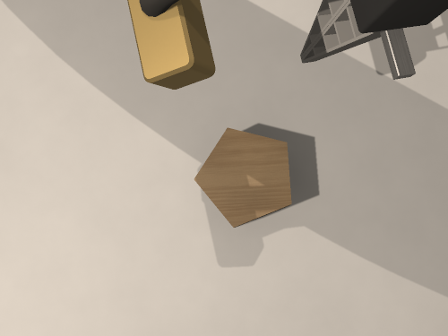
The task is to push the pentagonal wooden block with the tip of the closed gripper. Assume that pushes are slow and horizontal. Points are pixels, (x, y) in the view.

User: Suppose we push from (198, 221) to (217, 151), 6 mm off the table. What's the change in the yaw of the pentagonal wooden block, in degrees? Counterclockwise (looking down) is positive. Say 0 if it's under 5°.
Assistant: -42
